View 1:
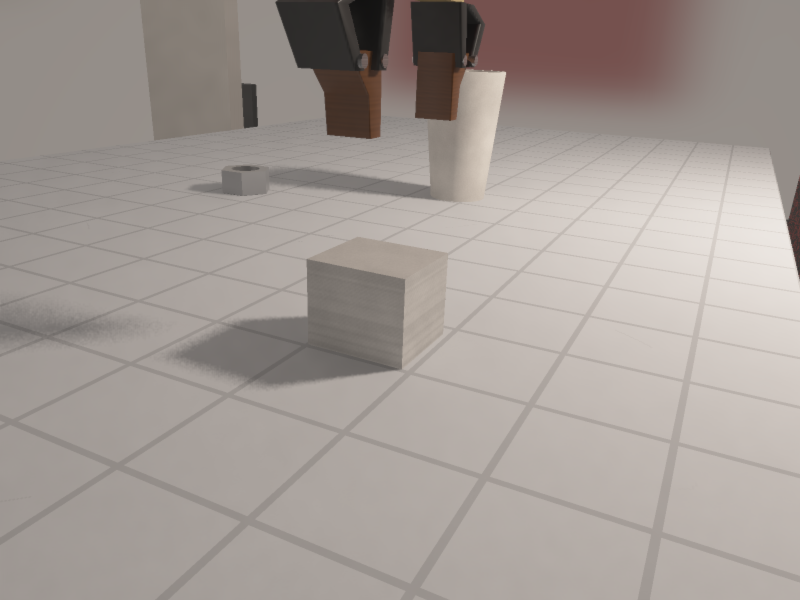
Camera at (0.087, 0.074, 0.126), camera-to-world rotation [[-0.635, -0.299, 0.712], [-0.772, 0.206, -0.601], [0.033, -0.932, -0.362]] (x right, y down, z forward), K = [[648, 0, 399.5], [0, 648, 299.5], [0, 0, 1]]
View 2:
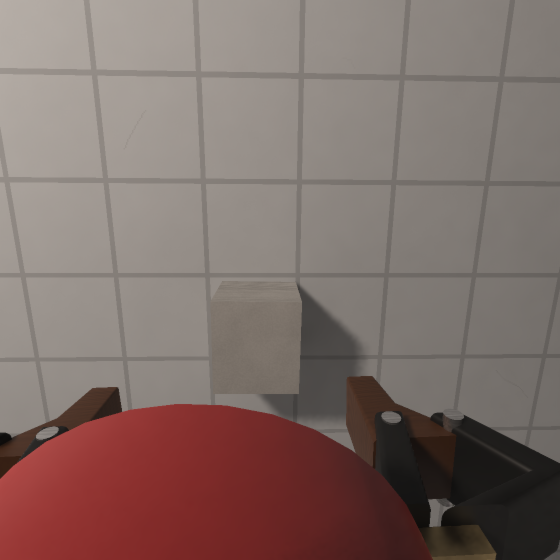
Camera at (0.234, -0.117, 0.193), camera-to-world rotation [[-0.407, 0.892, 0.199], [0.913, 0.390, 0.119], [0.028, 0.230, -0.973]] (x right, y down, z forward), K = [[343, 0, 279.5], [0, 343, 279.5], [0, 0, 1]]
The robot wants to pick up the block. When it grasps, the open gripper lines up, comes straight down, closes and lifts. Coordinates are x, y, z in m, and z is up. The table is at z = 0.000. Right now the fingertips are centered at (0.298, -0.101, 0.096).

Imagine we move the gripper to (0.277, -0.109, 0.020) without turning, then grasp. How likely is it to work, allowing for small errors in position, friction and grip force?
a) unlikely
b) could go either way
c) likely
b

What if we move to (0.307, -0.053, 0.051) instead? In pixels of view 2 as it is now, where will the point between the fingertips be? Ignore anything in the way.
(333, 402)

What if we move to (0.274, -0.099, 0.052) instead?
(270, 302)

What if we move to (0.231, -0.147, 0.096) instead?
(170, 140)

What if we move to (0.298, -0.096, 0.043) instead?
(257, 344)
